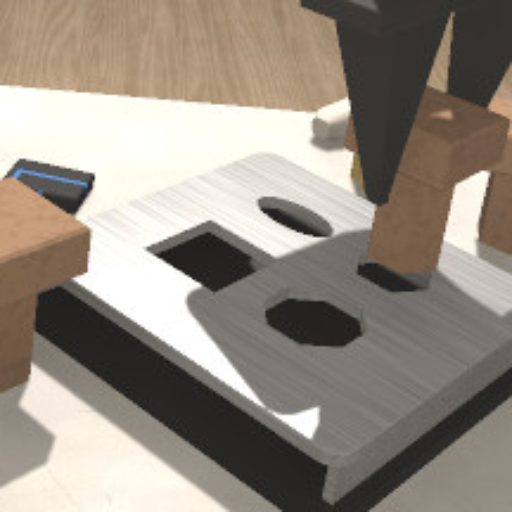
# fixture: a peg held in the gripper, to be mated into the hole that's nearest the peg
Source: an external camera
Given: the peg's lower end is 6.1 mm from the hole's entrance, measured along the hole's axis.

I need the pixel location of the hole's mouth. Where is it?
[394, 270]

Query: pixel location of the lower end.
[402, 254]

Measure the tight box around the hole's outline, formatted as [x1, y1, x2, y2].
[356, 250, 431, 292]

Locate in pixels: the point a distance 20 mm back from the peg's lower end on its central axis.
[415, 193]

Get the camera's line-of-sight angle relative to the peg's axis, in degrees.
62 degrees

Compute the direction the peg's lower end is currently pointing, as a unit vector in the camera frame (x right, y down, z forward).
[-0.15, 0.93, 0.34]

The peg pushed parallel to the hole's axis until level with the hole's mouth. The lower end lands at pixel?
[398, 271]

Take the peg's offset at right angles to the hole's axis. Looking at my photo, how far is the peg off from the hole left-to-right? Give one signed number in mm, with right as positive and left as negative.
+1.3 mm

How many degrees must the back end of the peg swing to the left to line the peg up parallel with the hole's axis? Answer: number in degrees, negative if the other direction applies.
0

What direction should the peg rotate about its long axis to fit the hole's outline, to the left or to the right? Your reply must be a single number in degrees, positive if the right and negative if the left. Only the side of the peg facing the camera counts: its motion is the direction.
-2
